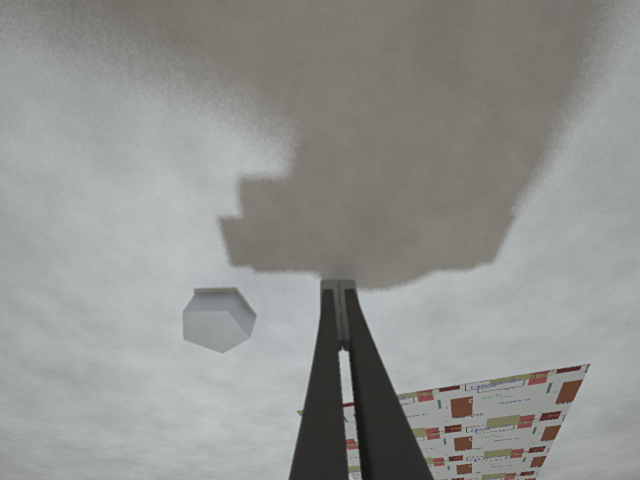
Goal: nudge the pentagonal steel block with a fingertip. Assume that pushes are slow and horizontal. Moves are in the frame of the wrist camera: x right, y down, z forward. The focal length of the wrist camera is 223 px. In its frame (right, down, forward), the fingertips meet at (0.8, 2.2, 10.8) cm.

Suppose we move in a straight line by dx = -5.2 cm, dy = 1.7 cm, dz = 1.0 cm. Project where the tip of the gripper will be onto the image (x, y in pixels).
(237, 313)

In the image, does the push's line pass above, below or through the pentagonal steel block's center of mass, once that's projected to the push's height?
Through it

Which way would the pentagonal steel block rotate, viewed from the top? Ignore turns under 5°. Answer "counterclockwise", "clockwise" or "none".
none

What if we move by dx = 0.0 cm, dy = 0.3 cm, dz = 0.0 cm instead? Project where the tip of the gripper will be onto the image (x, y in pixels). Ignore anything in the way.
(337, 290)

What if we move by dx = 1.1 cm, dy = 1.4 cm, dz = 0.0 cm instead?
(359, 314)
